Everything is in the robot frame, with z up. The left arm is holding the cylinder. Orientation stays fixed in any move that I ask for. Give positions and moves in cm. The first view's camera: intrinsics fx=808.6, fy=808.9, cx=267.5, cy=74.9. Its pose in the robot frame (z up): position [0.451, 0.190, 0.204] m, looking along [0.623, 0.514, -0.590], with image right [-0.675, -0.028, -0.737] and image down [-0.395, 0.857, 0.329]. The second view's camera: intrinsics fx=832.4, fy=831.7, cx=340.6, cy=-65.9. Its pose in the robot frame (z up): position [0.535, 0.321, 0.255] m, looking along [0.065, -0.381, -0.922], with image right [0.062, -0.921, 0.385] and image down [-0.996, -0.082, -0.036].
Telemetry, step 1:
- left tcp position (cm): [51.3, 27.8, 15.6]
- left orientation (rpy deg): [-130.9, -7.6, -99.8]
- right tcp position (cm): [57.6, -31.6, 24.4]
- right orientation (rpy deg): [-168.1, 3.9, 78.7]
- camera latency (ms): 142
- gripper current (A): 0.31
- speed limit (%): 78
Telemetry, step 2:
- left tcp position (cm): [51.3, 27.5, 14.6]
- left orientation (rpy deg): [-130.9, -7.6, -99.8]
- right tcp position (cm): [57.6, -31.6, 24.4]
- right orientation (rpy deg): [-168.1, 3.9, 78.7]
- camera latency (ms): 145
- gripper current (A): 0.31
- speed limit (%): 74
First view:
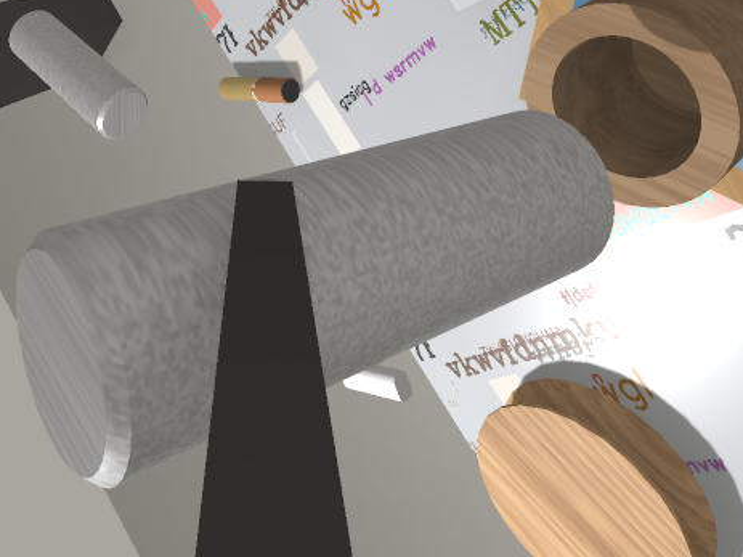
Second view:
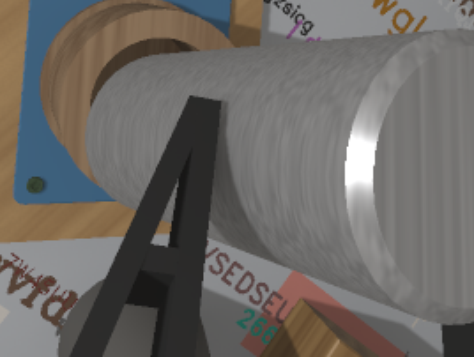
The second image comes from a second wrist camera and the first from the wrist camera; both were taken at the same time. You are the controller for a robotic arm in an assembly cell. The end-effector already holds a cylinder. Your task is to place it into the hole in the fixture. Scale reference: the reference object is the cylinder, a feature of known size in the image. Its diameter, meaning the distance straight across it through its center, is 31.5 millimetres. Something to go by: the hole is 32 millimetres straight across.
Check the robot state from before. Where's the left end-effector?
[51.3, 27.5, 14.6]
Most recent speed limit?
74%
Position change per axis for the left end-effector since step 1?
[0.0, -0.3, -1.0]
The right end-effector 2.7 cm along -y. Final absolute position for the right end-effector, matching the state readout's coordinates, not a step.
[57.6, -34.3, 24.4]
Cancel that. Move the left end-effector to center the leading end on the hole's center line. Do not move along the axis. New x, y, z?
[51.4, 27.0, 14.6]
